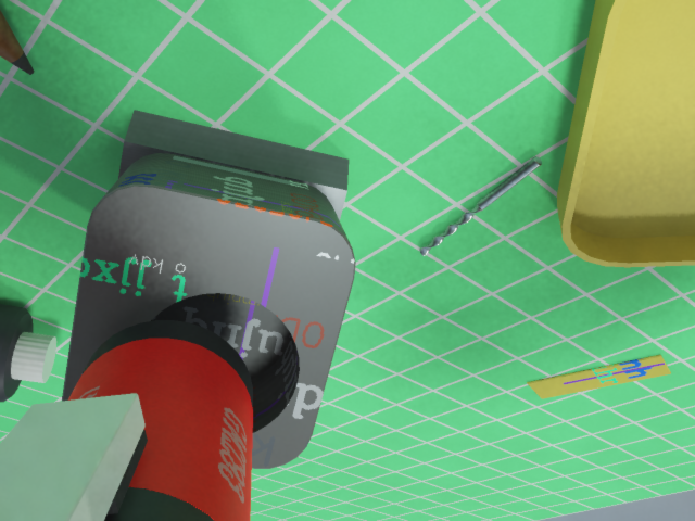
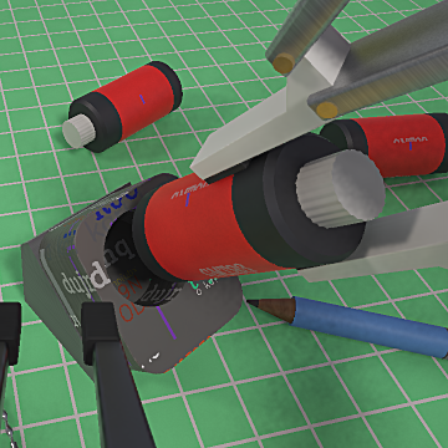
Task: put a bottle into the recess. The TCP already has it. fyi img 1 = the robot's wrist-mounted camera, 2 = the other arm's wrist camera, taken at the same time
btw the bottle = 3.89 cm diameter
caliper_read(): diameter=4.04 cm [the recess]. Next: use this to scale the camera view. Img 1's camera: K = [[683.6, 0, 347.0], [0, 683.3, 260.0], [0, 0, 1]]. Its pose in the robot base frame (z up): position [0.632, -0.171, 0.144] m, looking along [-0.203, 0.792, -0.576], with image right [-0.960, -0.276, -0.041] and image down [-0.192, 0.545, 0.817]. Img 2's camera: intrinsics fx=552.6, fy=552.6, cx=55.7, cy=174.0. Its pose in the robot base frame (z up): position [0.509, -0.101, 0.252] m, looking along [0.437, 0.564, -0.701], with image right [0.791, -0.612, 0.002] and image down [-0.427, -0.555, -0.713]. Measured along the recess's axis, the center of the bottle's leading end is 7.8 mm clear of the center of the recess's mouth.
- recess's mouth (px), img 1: (217,370)
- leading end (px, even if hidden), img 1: (169,393)
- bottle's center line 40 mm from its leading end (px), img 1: (140,506)
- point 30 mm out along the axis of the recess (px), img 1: (210,438)
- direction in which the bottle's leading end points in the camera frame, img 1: [-0.12, -0.32, 0.94]
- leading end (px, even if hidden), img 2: (171,233)
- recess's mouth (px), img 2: (147,256)
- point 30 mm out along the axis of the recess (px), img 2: (191,248)
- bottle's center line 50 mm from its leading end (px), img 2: (259,210)
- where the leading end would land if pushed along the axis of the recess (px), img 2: (161,236)
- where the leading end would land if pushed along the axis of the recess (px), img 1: (172,376)
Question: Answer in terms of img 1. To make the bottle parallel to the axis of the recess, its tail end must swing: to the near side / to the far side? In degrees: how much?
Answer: near side, 1°
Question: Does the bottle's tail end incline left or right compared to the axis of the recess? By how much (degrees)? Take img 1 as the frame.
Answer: left, 1°
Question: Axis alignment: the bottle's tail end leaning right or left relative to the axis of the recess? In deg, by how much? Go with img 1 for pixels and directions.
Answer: left, 1°
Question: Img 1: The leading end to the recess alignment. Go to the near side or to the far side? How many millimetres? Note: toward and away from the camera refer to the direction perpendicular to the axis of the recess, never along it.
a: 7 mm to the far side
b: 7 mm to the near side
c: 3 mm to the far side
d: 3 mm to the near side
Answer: d
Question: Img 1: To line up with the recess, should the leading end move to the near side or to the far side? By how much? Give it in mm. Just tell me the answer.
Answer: near side, 3 mm
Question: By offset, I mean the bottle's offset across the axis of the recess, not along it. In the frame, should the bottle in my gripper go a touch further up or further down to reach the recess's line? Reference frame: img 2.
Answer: down
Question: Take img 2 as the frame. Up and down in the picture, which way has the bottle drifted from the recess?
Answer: Up
